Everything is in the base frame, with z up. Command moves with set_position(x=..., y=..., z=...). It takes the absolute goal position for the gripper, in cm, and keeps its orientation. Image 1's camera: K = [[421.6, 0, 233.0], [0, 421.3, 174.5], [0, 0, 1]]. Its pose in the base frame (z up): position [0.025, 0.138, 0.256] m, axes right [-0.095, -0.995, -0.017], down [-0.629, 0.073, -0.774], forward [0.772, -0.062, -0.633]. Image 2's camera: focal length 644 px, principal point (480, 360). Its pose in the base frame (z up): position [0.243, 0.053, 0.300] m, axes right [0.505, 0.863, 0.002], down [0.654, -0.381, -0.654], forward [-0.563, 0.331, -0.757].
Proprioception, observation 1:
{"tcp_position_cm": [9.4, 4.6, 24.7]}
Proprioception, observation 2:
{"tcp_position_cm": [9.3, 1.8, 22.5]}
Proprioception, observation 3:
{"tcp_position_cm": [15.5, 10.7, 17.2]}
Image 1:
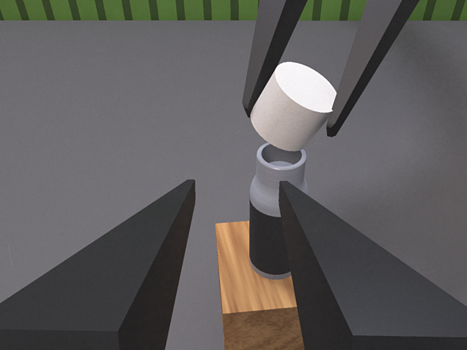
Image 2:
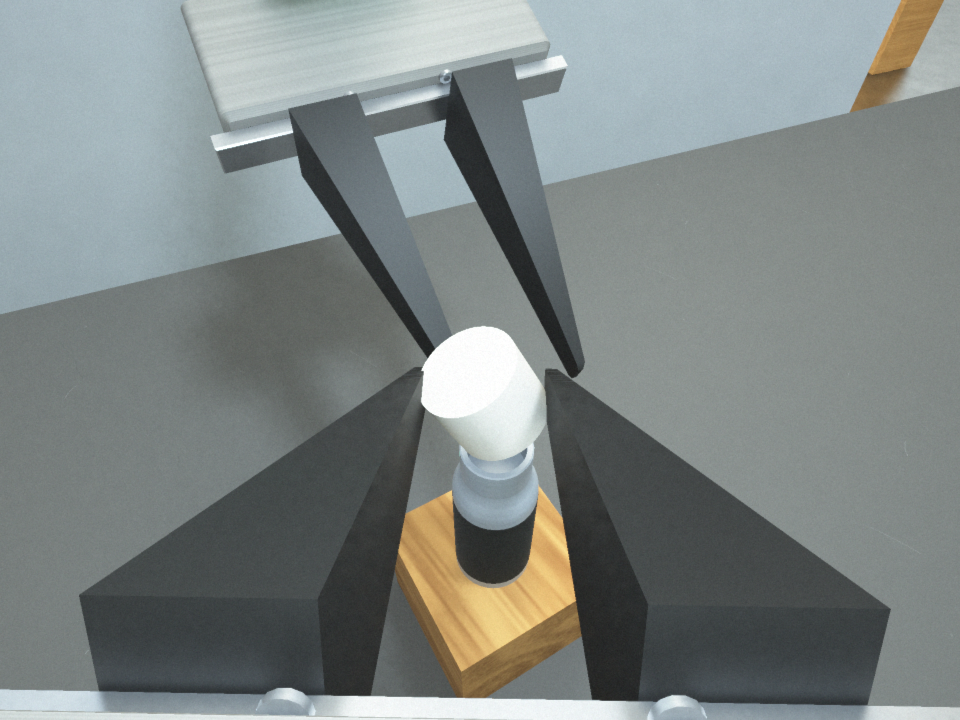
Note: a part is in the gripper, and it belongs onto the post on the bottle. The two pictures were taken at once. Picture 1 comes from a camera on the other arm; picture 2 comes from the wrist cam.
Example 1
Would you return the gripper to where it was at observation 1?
set_position(x=9.4, y=4.6, z=24.7)
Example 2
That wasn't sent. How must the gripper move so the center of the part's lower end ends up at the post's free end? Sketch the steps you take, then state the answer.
Now at [15.5, 10.7, 17.2]
Move by [0.0, -0.1, -1.3]
x: 15.5 + 0.0 = 15.5
y: 10.7 - 0.1 = 10.6
z: 17.2 - 1.3 = 15.9
=> set_position(x=15.5, y=10.6, z=15.9)
